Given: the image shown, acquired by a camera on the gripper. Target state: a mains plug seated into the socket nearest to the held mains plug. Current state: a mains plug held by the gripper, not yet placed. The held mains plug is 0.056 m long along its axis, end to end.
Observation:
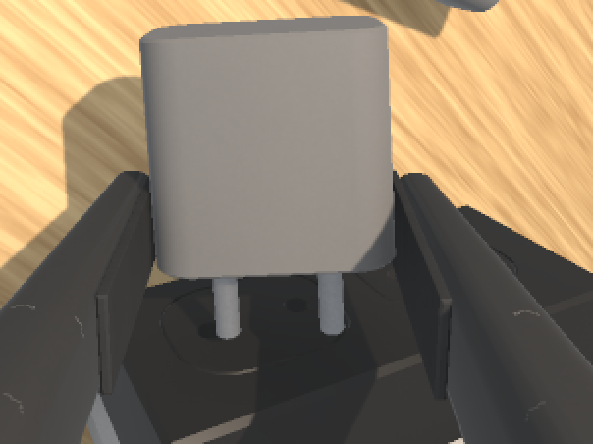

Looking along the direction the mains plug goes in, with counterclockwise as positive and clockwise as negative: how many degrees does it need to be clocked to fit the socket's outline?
28°
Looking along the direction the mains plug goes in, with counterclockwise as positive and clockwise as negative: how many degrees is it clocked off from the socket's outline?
-28°
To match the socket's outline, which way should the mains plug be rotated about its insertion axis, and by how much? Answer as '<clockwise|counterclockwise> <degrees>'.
counterclockwise 28
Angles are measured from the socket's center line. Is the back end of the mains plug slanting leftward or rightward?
It slants leftward.
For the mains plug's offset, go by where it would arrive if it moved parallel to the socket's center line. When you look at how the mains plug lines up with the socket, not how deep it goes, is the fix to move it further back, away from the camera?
Yes
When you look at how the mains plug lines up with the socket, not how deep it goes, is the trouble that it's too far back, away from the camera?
No
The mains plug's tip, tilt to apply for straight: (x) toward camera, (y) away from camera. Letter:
y
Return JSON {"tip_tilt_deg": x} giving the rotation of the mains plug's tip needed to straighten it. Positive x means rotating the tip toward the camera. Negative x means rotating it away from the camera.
{"tip_tilt_deg": -5}
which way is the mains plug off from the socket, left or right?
right
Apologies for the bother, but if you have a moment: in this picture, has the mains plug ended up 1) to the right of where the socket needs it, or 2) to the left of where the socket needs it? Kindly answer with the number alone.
1
